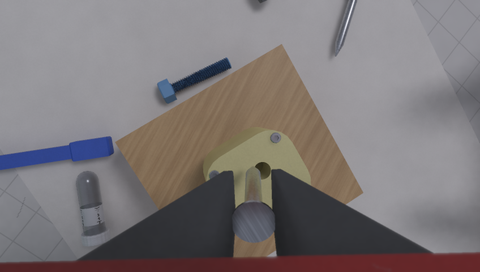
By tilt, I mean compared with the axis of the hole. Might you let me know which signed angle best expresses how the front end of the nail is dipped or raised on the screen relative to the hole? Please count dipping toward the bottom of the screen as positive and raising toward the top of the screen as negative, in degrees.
-11°
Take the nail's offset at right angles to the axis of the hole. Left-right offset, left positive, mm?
6 mm
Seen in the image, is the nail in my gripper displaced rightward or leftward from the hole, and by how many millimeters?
Leftward, 6 mm
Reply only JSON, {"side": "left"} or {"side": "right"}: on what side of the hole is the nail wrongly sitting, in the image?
{"side": "left"}
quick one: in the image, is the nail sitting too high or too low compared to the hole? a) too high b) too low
a
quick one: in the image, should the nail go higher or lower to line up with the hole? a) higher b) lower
b
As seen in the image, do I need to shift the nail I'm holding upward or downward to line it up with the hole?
downward
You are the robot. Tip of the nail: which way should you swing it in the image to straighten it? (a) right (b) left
b
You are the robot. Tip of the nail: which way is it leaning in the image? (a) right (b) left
a
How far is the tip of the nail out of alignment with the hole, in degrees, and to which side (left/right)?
11 degrees, right
